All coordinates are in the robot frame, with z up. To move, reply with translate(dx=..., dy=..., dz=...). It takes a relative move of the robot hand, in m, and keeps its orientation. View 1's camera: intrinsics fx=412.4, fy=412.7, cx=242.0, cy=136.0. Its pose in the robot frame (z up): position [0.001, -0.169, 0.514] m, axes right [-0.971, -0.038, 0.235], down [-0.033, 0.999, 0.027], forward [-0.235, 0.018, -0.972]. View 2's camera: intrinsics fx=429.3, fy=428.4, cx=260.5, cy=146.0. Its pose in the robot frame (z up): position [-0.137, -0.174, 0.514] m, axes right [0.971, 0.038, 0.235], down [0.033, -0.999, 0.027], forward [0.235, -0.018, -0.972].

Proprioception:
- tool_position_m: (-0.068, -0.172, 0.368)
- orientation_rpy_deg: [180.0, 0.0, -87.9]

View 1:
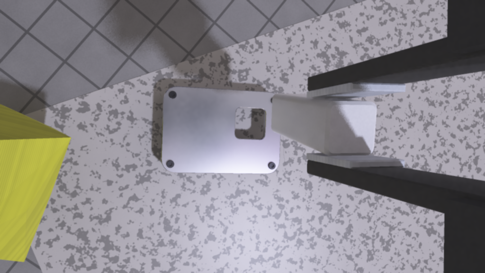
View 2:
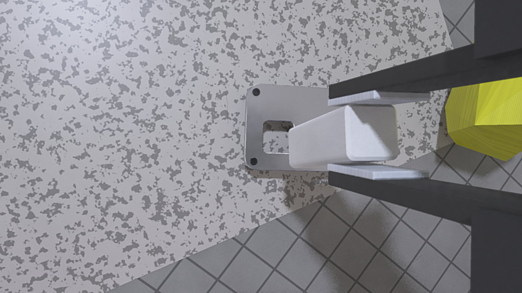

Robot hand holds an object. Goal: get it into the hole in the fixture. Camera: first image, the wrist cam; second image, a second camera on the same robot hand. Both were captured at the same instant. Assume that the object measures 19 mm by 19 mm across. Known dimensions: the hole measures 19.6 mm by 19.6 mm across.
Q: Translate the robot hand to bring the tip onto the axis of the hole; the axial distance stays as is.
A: translate(dx=0.003, dy=0.005, dz=0.000)
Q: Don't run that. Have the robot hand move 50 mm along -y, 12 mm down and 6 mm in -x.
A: translate(dx=-0.006, dy=-0.050, dz=-0.012)
